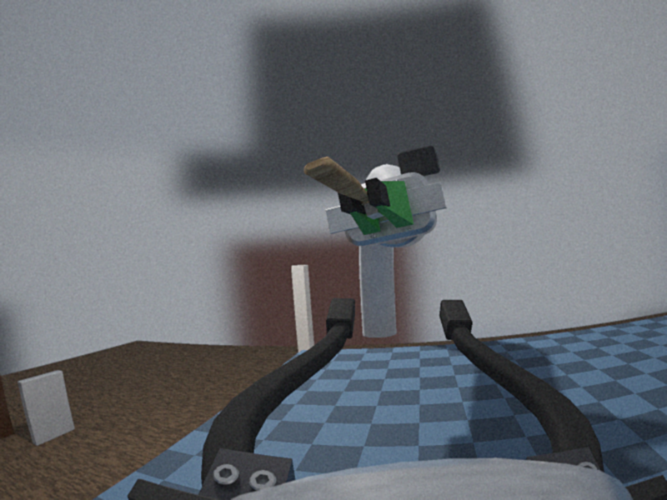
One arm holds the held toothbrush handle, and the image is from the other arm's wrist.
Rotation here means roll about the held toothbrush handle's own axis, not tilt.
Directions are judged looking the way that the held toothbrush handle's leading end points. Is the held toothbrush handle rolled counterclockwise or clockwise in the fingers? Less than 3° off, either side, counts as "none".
Clockwise
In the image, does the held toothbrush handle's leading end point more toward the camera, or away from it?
Toward
